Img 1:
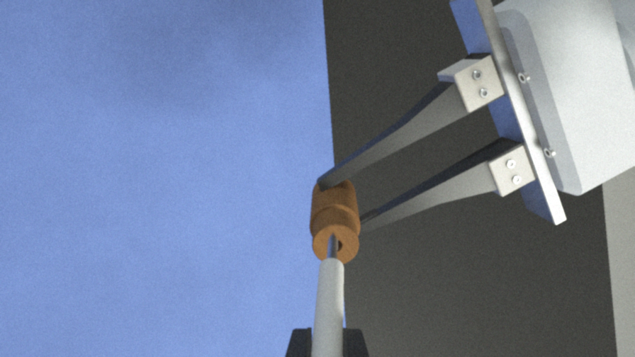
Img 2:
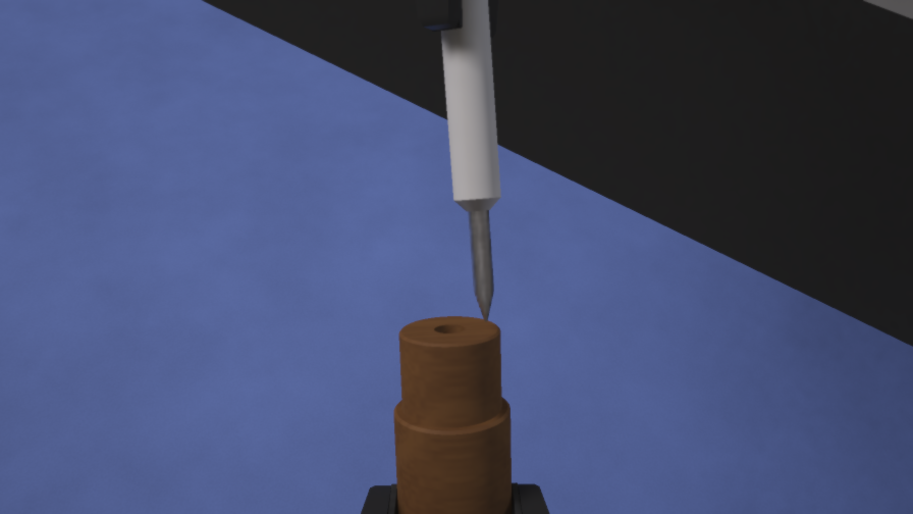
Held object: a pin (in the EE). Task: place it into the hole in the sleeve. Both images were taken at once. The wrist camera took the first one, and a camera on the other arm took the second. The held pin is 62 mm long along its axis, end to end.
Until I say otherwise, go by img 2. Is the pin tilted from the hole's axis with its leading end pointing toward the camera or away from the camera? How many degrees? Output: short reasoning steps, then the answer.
Leading end at (486, 321)
50 mm back along its center line: (464, 11)
If it were straight, that would be at (479, 5)
The difference has a component of 5.0 px away from the camera
At about 1.49 px/mm, that's 5.0 / 1.49 = 3.4 mm
Its tail end leans asin(3.4 / 50) = 4° that way, so its leading end points toward the camera
=> Toward, 4 deg

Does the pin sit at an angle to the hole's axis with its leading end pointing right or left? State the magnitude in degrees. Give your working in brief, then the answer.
Leading end at (486, 321)
50 mm back along its center line: (464, 11)
If it were straight, that would be at (479, 5)
The difference has a component of 15.6 px left
At about 6.41 px/mm, that's 15.6 / 6.41 = 2.4 mm
Its tail end leans asin(2.4 / 50) = 3° that way, so its leading end points right
=> Right, 3 deg

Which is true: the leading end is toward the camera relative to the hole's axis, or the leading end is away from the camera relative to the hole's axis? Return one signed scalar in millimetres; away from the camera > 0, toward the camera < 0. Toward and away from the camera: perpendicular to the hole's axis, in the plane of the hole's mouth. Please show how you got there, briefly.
Img 2: leading end at (486, 321), hole at (449, 328)
Img 1: leading end at (333, 232), hole at (335, 245)
Let g be the gap along the axis, d the offset away from img 2's camera, and s the offset to the right in img 2
s ≈ 6.2 mm
In img 2 it looks 1.1 mm out along the axis: 0.96 g + 0.28 d - 0.01 s = 1.1
In img 1 it looks -0.6 mm across the axis (right is positive): -0.92 d - 0.4 s = -0.6
Solving: g = 1.8 mm, d = -2.0 mm
=> -2.0
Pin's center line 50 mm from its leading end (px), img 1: (327, 340)
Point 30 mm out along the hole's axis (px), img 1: (337, 296)
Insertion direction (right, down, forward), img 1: [0.02, -0.37, 0.93]
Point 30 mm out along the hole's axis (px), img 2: (444, 150)
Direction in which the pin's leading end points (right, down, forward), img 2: [0.07, 0.99, 0.10]
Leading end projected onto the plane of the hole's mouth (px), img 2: (486, 331)
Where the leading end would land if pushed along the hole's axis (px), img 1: (333, 230)
